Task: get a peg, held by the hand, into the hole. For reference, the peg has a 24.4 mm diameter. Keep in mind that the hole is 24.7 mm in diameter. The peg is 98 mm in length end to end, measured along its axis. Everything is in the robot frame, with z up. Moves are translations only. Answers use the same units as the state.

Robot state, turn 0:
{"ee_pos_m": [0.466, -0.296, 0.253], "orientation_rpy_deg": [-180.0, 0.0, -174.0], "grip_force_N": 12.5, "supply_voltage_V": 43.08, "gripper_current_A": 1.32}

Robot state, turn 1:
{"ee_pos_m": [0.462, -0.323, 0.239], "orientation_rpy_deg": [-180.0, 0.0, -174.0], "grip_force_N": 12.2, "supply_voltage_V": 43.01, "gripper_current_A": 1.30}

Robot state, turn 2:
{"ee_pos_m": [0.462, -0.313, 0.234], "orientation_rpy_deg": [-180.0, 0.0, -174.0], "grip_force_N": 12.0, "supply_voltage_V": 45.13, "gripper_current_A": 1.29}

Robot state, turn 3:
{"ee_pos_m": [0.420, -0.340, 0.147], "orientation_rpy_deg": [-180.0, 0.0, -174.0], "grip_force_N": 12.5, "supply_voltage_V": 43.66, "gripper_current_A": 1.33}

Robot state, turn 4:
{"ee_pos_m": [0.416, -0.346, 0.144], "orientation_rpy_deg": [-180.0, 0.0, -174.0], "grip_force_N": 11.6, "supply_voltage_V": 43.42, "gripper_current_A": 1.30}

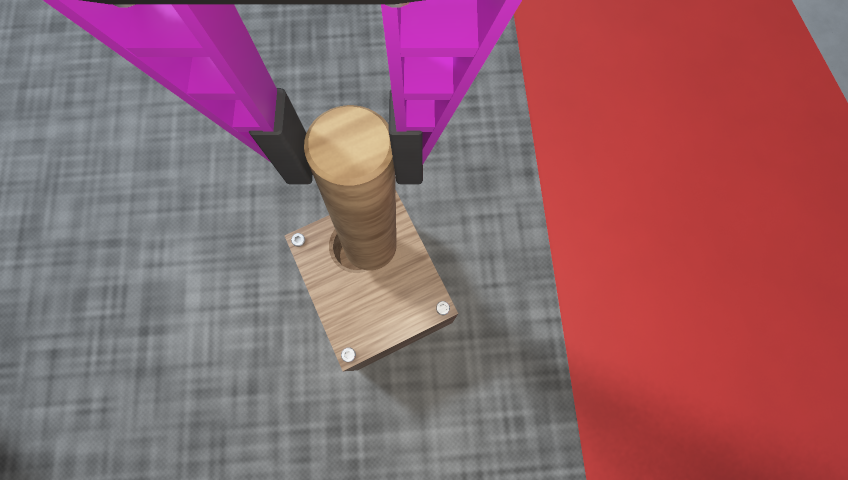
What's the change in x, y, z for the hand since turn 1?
[-0.046, -0.023, -0.095]
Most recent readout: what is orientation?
[-180.0, 0.0, -174.0]
